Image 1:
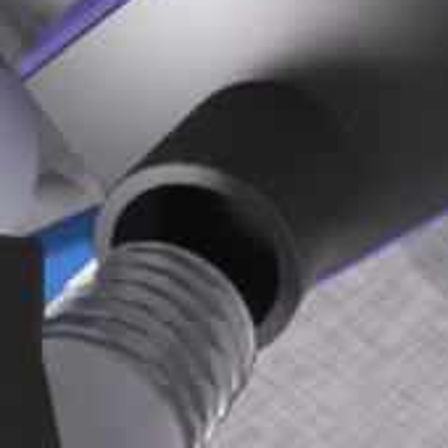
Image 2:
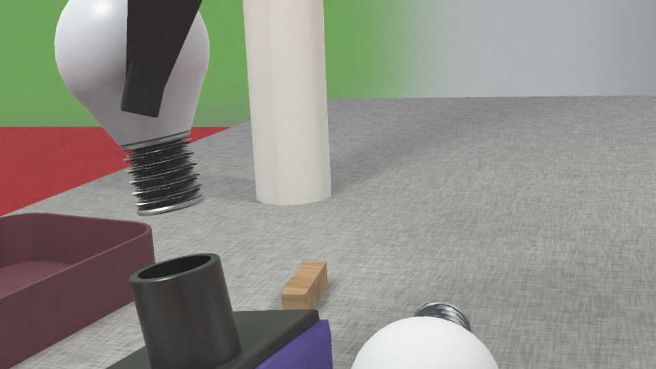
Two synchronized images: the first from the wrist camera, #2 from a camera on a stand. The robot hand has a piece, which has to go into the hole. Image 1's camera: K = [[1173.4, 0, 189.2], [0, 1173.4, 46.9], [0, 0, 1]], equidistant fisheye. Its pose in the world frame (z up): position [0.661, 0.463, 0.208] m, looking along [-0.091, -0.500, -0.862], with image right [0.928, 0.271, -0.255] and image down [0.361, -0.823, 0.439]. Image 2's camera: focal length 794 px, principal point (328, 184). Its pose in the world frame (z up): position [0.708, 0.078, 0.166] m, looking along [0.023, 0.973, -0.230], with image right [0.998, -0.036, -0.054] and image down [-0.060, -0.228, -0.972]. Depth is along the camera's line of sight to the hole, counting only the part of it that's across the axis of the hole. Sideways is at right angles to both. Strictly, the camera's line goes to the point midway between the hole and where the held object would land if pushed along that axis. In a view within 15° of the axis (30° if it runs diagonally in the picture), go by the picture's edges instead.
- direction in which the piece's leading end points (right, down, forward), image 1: [0.36, -0.30, 0.88]
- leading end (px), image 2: (171, 207)
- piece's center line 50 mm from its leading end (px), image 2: (138, 70)
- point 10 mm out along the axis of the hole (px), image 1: (167, 298)
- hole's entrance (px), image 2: (174, 266)
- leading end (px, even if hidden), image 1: (166, 324)
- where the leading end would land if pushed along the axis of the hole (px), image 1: (221, 253)
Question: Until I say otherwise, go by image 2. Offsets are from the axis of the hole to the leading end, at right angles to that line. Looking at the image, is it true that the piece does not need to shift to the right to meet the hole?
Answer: Yes
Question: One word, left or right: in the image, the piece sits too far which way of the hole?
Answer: right
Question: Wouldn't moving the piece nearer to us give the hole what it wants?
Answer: Yes
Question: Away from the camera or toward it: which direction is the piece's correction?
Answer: Toward the camera.
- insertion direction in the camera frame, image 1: [0.36, -0.30, 0.88]
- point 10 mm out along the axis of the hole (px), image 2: (168, 240)
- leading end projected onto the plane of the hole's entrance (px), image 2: (185, 262)
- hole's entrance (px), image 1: (193, 265)
